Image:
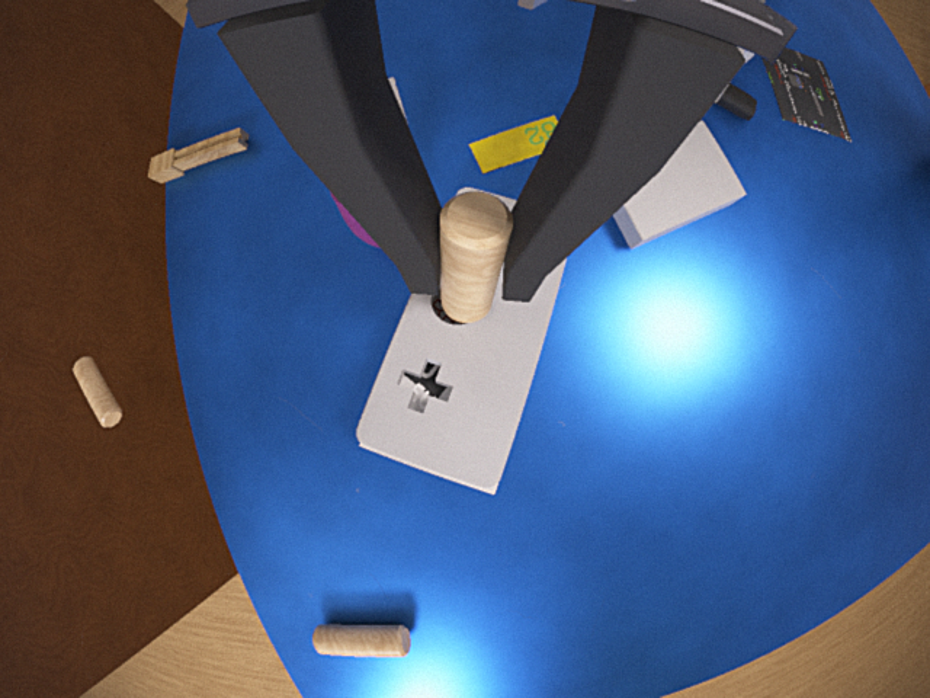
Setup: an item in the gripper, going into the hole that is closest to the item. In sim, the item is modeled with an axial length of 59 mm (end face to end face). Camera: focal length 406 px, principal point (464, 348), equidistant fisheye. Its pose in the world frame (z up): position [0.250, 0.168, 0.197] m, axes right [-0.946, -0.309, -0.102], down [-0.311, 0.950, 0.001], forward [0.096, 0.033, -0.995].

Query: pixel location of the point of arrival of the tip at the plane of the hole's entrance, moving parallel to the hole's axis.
(466, 301)
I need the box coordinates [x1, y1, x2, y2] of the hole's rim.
[430, 277, 483, 324]
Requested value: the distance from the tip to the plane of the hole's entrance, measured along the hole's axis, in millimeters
0.5 mm
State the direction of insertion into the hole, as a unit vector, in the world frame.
[0.00, 0.31, -0.95]
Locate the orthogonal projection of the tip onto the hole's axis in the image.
(457, 299)
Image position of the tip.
(466, 301)
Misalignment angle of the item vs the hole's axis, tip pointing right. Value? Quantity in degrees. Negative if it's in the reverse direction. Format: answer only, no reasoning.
-3
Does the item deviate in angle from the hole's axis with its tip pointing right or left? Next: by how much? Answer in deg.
Left, 3°
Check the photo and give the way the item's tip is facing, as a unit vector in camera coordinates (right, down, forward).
[-0.05, 0.29, 0.95]
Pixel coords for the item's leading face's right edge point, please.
(486, 301)
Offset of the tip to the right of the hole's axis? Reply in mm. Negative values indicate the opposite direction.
3.8
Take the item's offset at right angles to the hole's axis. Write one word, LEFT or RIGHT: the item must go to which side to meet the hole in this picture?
LEFT
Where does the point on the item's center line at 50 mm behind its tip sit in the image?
(475, 232)
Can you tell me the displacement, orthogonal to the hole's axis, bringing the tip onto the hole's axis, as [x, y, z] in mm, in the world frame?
[3.8, 0.7, 0.2]
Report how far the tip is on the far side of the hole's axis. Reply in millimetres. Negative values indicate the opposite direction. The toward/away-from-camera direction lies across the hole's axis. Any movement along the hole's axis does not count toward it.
-0.6
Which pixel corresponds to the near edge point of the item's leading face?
(467, 319)
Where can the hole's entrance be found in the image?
(457, 300)
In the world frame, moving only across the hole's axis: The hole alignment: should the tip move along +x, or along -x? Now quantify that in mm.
+x, 3.8 mm
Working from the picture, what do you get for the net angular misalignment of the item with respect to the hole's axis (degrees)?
3°
